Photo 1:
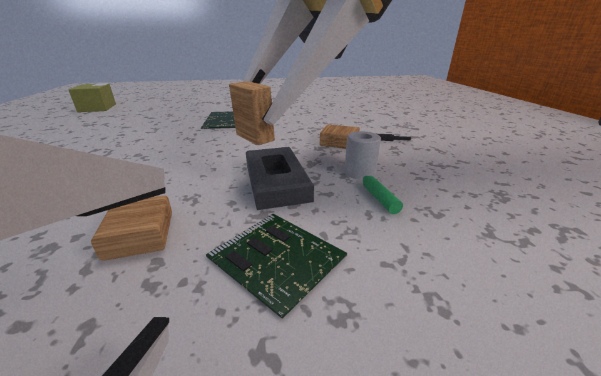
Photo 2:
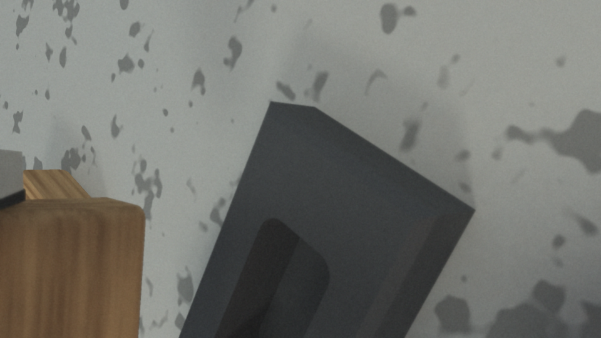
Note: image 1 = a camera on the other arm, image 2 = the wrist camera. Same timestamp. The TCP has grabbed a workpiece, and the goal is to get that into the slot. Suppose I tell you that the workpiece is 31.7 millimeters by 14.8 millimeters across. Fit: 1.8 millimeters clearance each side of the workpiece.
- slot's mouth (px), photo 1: (275, 163)
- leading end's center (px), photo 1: (255, 137)
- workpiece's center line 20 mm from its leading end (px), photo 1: (251, 108)
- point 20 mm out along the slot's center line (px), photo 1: (274, 138)
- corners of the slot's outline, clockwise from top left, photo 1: (260, 156), (282, 154), (292, 172), (267, 175)
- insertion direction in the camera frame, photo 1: [0.00, 0.87, 0.49]
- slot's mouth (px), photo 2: (264, 316)
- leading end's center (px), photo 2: (117, 294)
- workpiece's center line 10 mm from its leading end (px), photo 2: (58, 304)
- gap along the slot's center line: 22.7 mm
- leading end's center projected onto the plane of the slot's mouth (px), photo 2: (219, 274)
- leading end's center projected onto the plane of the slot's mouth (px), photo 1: (257, 166)
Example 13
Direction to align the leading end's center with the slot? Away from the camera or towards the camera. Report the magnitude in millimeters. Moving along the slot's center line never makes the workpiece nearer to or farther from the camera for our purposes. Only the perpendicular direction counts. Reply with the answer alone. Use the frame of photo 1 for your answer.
2.5 mm away
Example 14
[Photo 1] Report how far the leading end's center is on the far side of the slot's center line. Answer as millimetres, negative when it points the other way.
-2.5
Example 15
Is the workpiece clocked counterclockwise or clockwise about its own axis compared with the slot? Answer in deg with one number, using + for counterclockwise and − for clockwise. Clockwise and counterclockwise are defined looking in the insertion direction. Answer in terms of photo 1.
24.0
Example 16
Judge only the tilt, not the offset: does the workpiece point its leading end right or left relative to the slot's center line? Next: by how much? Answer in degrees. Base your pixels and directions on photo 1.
1.6° right
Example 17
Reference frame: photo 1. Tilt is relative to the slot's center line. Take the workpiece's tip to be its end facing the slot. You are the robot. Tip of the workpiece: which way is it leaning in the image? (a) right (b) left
a
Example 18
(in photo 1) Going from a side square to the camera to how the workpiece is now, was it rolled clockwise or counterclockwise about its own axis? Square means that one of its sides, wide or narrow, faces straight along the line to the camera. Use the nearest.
counterclockwise
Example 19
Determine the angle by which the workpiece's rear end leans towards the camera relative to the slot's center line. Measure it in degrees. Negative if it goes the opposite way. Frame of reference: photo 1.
0.2
